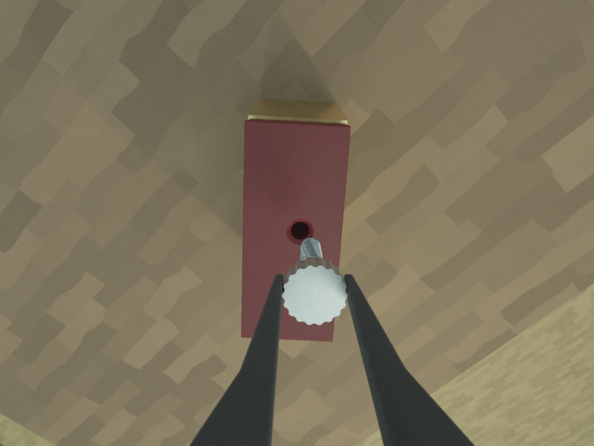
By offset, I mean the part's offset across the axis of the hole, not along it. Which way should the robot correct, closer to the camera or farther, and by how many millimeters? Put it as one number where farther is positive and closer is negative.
+3 mm
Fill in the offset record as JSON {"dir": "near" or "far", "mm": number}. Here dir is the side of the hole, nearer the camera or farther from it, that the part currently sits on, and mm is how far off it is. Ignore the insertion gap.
{"dir": "near", "mm": 3}
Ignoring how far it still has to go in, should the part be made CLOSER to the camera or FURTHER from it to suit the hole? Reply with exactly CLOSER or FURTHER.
FURTHER
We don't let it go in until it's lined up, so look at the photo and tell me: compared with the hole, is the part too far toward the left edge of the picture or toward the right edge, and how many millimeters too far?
Toward the right edge, 4 mm
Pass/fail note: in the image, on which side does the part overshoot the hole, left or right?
Right
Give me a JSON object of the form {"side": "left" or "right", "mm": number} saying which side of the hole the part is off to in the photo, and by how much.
{"side": "right", "mm": 4}
